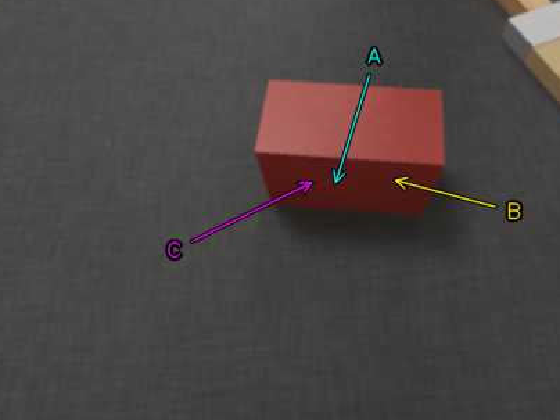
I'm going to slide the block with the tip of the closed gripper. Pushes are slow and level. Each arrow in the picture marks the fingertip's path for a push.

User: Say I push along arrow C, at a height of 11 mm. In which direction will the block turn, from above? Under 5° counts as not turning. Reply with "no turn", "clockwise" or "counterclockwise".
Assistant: clockwise
